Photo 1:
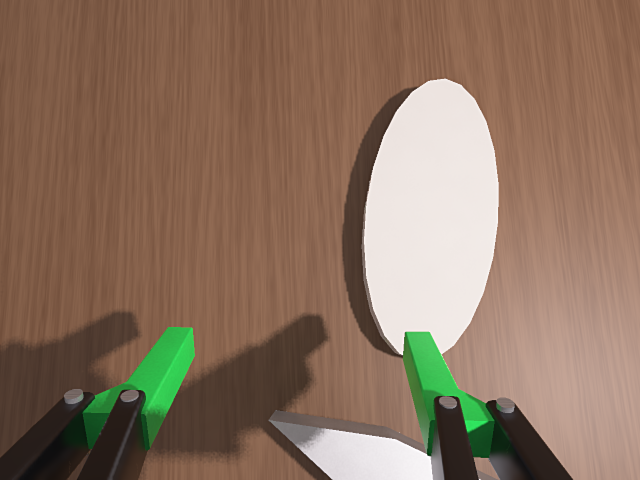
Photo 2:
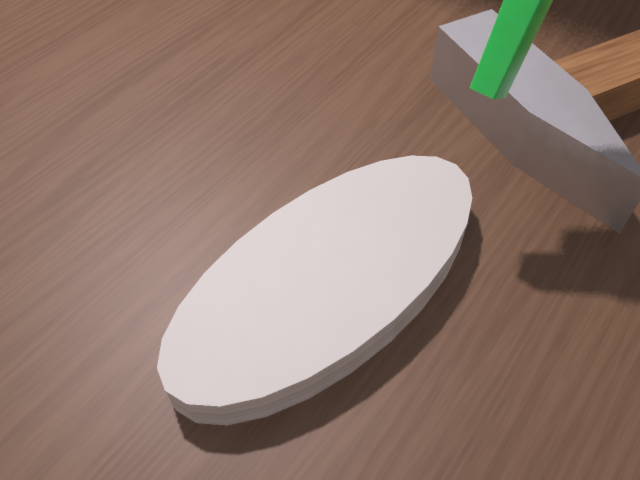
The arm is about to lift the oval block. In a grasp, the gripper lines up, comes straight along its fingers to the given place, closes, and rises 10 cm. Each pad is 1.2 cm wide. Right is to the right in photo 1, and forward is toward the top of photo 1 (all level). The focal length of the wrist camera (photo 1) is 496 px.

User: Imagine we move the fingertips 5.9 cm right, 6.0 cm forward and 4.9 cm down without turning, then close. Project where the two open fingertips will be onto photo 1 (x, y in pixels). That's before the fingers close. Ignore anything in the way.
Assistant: (351, 212) and (509, 215)

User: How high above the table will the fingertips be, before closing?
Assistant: 1.1 cm

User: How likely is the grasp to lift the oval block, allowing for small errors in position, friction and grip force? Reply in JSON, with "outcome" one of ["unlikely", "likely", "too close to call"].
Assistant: {"outcome": "likely"}
